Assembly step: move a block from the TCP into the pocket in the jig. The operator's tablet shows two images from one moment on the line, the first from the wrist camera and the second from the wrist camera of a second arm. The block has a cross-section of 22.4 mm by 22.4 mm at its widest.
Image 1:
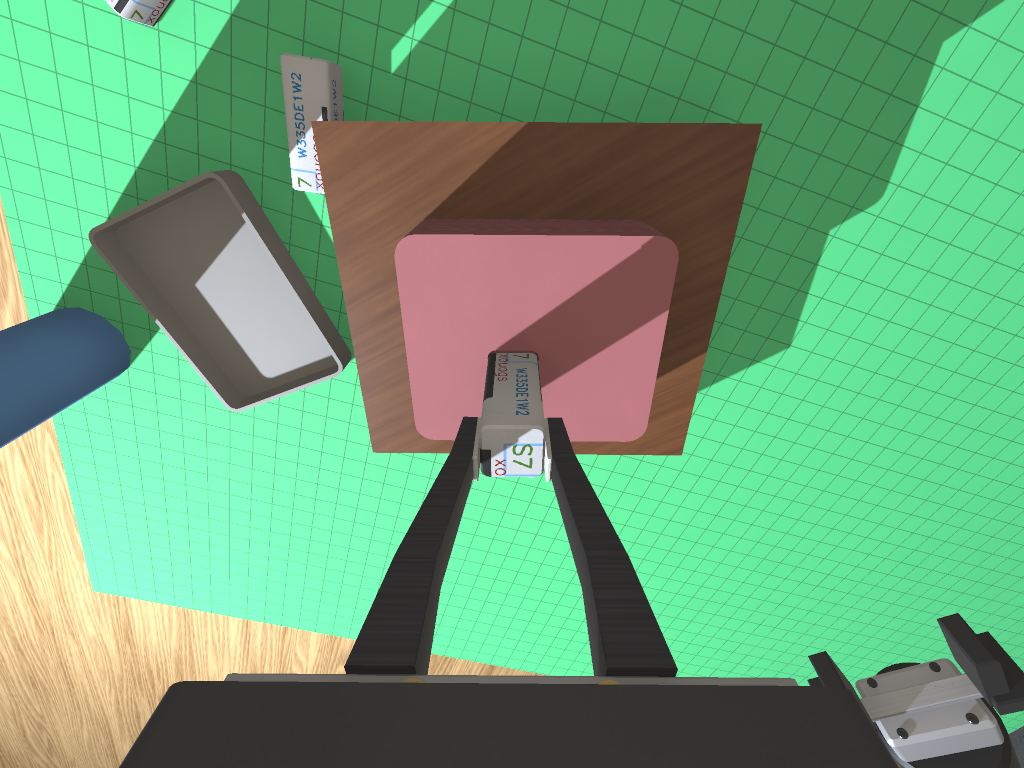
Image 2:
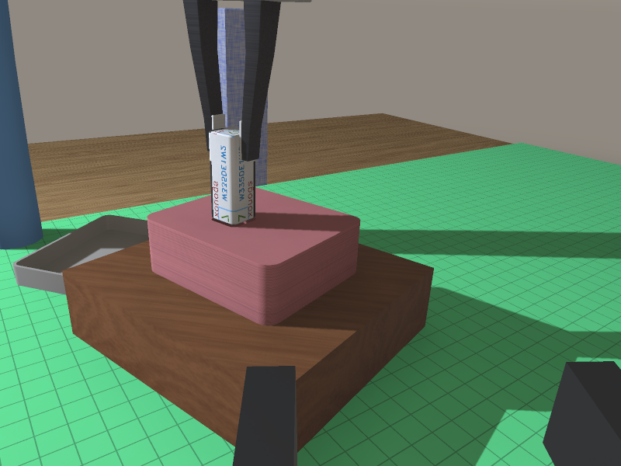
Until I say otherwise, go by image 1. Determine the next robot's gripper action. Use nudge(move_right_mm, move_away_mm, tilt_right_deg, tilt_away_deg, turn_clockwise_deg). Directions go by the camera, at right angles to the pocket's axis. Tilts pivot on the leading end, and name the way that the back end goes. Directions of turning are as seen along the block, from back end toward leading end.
nudge(0.1, -0.1, 0, 0, 0)
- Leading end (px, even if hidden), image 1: (512, 374)
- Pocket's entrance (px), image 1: (513, 373)
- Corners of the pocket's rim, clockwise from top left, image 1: (487, 350), (539, 350), (537, 394), (488, 394)
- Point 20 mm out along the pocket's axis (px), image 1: (512, 395)
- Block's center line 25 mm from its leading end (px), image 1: (512, 403)
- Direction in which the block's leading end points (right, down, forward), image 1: [0.01, -0.49, 0.87]
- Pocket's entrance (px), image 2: (233, 219)
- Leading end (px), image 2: (233, 217)
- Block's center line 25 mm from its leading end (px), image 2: (233, 181)
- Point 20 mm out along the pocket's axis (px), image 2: (233, 190)
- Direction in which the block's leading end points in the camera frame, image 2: [-0.04, 0.92, 0.39]
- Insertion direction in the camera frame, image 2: [-0.04, 0.92, 0.39]
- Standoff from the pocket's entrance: 1.2 mm
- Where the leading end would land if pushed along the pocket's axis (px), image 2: (233, 218)
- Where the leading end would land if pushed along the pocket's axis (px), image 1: (512, 373)

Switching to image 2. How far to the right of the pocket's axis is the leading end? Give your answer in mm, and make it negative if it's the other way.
-0.1

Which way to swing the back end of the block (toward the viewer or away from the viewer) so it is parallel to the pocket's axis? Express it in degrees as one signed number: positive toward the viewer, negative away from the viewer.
-0.1
